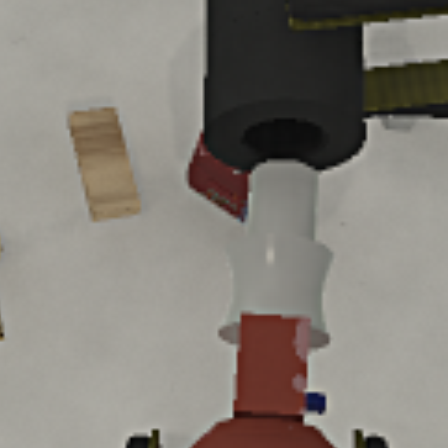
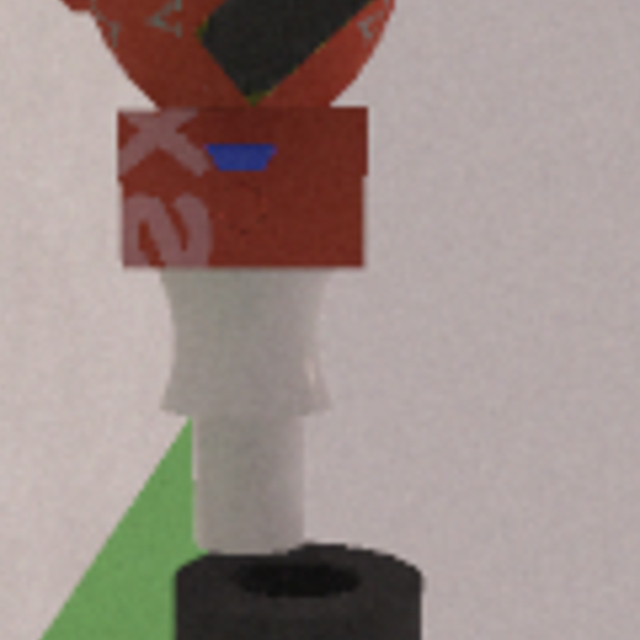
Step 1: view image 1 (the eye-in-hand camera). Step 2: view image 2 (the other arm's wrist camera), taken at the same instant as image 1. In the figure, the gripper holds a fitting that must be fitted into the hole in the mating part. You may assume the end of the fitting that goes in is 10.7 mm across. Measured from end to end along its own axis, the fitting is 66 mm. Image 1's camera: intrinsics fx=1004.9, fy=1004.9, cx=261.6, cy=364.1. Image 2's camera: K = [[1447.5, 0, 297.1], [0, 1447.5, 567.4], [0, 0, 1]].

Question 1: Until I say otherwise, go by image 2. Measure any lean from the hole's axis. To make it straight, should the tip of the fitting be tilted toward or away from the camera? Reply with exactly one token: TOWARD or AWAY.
AWAY
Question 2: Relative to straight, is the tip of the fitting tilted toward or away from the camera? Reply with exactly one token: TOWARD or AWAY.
TOWARD
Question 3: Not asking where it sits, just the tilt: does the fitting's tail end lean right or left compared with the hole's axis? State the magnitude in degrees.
0°
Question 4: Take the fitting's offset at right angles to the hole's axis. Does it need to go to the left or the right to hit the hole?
right
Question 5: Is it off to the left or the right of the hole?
left
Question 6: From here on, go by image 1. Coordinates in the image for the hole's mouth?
[284, 140]
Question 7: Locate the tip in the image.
[284, 175]
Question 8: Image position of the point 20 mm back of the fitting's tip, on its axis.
[276, 297]
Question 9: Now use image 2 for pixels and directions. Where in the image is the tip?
[250, 543]
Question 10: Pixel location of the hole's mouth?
[297, 577]
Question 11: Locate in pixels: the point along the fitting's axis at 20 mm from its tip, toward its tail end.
[246, 335]
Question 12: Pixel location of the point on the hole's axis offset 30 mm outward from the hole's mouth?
[297, 265]
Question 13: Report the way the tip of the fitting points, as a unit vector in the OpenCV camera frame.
[0.01, 0.97, 0.23]
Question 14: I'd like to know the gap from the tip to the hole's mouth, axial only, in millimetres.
3.5
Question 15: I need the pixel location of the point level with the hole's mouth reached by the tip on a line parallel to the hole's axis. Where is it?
[250, 577]
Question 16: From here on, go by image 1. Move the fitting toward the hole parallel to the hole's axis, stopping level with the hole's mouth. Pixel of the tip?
[284, 154]
